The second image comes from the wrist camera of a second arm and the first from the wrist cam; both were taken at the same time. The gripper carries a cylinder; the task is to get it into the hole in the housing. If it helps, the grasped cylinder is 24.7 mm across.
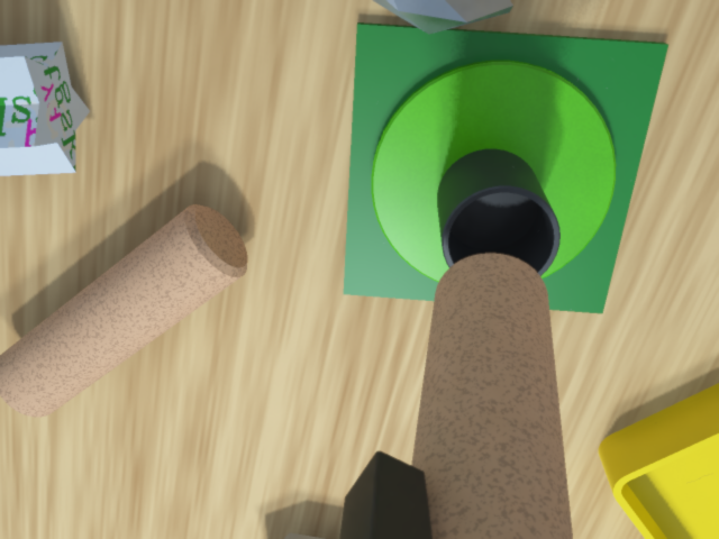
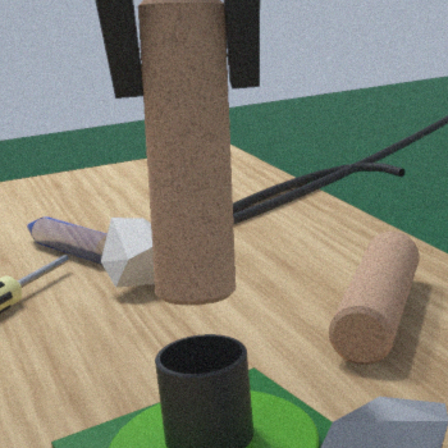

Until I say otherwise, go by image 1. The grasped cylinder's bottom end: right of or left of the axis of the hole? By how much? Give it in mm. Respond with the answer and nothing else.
5.3 mm left

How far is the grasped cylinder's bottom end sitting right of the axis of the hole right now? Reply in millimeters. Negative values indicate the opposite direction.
-5.3

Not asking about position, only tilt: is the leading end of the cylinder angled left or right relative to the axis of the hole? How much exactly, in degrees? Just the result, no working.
8° right

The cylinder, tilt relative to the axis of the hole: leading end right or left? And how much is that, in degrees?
8° right

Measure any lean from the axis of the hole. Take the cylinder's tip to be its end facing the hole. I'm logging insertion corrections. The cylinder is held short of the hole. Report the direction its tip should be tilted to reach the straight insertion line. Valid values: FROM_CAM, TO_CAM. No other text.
FROM_CAM

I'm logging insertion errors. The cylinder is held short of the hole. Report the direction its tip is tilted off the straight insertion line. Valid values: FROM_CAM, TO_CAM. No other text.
TO_CAM

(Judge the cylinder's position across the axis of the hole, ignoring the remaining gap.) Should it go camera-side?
Yes.
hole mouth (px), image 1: [500, 242]
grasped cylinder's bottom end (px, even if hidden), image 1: [490, 296]
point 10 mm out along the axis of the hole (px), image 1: [506, 260]
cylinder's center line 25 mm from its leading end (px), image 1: [489, 368]
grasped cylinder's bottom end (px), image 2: [196, 296]
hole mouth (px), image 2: [201, 354]
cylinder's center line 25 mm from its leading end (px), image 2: [192, 216]
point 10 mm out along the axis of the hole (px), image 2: [197, 324]
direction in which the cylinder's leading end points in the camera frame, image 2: [0.02, 0.98, 0.22]
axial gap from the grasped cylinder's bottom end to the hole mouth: 16.4 mm
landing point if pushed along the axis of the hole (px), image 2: [201, 343]
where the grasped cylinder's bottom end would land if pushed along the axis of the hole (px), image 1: [483, 263]
